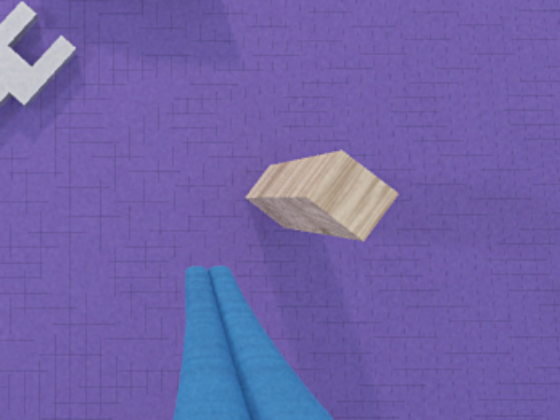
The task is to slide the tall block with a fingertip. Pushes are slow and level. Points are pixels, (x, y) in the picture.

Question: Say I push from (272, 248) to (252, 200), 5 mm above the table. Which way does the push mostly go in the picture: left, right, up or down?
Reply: up

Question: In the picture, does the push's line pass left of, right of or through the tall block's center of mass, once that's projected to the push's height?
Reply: Left of it

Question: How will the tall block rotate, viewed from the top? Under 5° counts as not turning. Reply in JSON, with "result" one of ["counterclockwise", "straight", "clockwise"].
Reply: {"result": "clockwise"}
